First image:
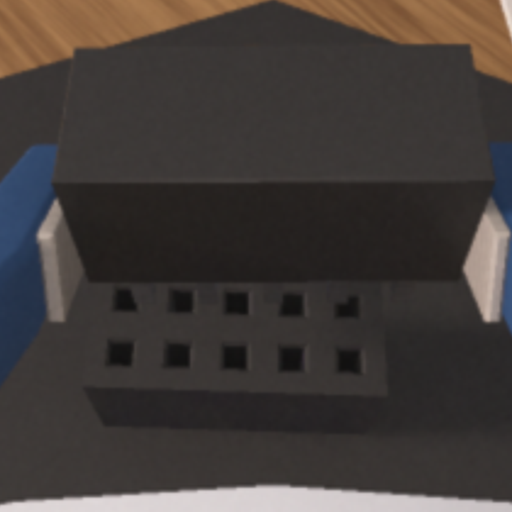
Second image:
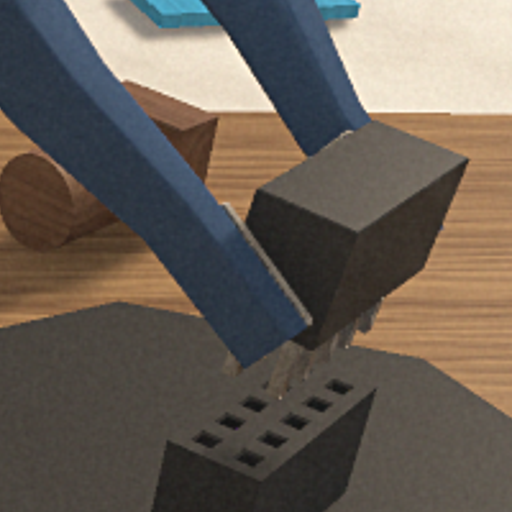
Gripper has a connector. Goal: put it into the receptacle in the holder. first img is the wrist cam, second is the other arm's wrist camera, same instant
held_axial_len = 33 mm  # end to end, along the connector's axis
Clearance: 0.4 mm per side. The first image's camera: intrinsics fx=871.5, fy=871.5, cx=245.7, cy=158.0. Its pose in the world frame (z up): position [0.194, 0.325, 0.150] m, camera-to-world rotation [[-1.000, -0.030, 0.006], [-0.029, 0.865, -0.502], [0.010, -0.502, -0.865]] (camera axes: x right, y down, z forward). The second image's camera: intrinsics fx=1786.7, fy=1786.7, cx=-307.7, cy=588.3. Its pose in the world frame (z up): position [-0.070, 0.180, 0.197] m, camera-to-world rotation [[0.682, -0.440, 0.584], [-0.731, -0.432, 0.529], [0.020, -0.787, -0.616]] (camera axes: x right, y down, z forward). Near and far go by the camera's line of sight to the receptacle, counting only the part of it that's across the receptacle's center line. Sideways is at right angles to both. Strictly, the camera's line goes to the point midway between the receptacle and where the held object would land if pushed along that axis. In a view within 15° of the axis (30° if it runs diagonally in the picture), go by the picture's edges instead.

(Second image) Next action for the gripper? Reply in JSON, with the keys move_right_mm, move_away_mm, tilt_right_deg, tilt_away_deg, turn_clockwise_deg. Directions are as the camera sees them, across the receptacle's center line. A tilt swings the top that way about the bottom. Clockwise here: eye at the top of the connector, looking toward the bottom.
{"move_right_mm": -1.2, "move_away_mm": 5.2, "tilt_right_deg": -6, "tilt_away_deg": 0, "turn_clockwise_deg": 1}
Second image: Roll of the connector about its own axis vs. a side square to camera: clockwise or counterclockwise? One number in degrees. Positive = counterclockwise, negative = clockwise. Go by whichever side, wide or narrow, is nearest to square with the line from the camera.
-17
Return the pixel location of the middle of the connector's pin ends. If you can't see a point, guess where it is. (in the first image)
[272, 266]
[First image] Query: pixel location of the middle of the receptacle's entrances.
[236, 328]
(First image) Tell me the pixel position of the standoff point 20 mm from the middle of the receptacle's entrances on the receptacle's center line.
[236, 274]
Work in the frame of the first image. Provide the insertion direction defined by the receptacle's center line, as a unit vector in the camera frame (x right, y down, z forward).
[-0.01, 0.50, 0.87]
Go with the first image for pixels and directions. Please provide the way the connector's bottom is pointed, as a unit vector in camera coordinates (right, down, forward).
[0.03, 0.58, 0.82]
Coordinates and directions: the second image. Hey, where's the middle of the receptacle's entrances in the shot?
[274, 412]
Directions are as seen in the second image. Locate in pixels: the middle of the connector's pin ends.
[298, 350]
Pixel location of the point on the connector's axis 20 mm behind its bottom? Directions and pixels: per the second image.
[339, 244]
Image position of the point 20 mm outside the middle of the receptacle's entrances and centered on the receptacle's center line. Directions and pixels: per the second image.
[300, 311]
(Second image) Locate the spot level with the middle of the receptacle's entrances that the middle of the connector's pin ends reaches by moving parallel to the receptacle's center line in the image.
[277, 429]
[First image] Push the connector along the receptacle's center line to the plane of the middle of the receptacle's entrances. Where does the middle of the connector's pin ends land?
[268, 309]
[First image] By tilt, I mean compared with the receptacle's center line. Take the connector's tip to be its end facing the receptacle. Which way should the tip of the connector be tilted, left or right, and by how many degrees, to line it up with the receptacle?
Left, 2 degrees
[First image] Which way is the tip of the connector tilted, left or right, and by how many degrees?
Right, 2 degrees
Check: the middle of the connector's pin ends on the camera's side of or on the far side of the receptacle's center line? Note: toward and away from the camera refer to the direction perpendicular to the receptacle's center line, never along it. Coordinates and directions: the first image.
Far side
